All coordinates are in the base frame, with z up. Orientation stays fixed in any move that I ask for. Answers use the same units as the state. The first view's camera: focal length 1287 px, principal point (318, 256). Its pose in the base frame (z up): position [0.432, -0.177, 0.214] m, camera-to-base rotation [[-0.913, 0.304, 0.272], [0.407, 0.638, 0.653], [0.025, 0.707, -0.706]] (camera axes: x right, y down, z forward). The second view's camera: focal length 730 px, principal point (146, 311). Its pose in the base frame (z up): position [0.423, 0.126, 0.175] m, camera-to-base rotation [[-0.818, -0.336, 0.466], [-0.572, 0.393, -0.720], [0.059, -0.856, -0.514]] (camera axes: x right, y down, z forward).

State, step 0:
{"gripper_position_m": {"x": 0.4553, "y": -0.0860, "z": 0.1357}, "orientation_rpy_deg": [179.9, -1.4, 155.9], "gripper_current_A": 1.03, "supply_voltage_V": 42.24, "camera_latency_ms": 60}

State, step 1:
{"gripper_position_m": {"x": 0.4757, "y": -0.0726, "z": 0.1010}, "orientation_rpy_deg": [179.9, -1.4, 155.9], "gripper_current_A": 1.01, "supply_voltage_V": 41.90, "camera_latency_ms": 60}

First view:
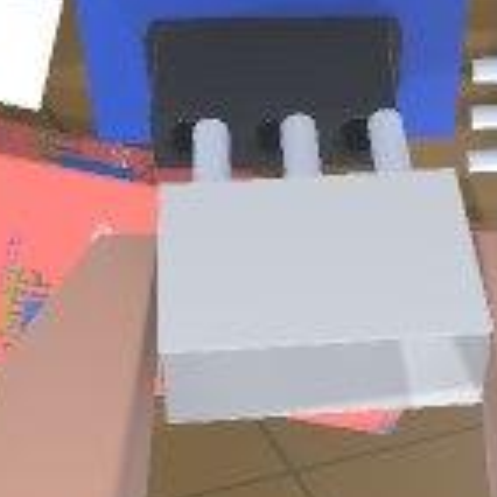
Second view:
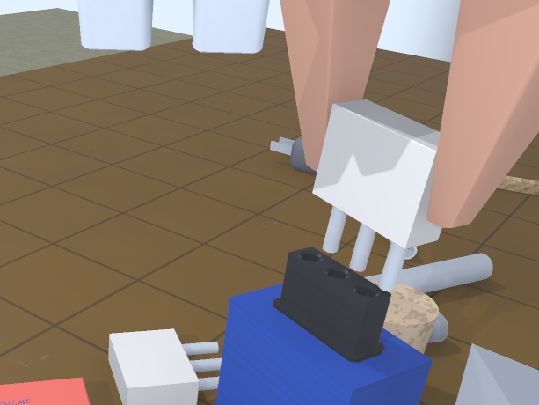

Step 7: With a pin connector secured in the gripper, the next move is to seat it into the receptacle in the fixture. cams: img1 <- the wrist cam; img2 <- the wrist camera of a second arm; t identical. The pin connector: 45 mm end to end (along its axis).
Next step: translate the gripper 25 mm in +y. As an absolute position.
{"x": 0.4757, "y": -0.0476, "z": 0.1010}
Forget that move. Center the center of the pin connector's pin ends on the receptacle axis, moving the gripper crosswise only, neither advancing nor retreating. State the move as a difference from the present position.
{"x": 0.0048, "y": 0.0024, "z": 0.0000}
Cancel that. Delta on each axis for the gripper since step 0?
{"x": 0.0204, "y": 0.0134, "z": -0.0347}
